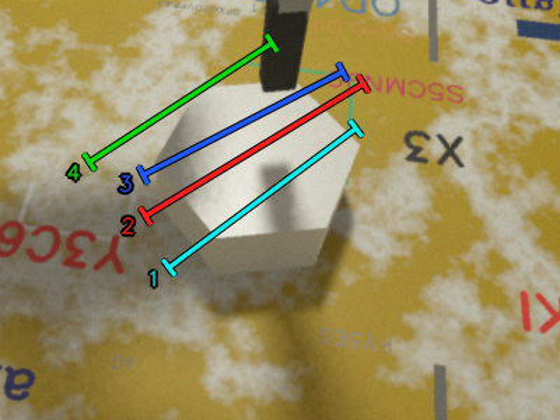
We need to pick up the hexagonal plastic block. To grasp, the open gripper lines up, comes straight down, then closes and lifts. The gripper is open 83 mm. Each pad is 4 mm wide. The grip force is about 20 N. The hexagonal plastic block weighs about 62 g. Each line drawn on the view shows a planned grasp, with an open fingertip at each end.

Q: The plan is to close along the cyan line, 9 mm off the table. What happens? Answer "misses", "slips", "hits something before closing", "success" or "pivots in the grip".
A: success
